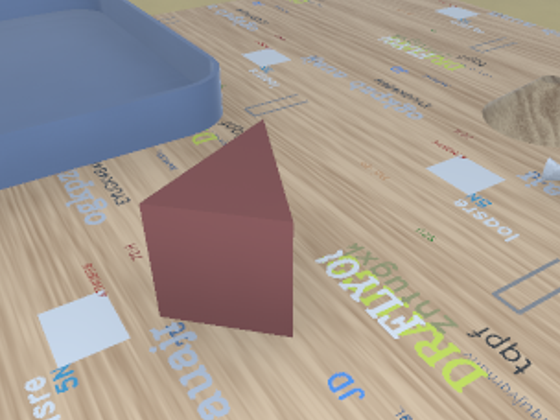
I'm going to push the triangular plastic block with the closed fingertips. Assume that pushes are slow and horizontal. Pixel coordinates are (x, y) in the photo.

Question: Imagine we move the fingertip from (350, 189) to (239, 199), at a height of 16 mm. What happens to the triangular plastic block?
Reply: It slides, and turns counterclockwise by about 30° (seen from above).
